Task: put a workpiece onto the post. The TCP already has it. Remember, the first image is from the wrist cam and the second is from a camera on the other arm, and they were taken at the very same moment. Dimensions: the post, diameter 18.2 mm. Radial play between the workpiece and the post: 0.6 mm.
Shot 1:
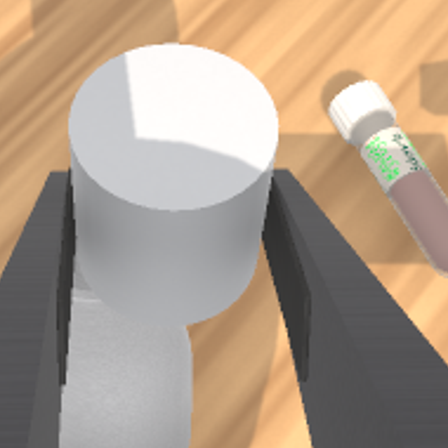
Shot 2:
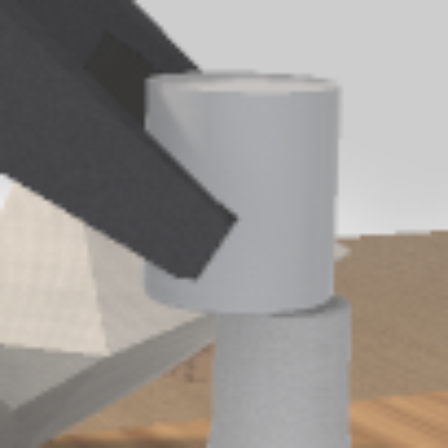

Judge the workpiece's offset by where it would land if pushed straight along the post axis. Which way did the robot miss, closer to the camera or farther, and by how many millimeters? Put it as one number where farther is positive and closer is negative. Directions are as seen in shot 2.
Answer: -8.3 mm

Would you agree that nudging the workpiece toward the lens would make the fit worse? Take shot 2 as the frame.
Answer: Yes

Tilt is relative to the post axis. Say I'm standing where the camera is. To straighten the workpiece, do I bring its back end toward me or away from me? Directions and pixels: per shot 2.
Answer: Away

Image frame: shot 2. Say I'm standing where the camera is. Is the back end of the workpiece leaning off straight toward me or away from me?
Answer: Toward
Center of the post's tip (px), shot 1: (95, 242)
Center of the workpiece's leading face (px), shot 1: (167, 246)
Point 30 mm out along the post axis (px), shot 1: (79, 110)
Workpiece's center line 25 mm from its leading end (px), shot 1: (173, 134)
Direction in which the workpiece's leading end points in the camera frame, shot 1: [-0.01, 0.58, 0.81]
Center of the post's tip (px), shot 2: (283, 300)
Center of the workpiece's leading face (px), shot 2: (238, 292)
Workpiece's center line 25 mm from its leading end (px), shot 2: (243, 99)
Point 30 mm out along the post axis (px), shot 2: (289, 76)
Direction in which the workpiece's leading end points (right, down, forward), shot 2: [-0.03, 0.98, 0.20]
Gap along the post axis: 2.6 mm
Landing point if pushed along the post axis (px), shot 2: (237, 311)
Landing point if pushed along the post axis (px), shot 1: (167, 256)
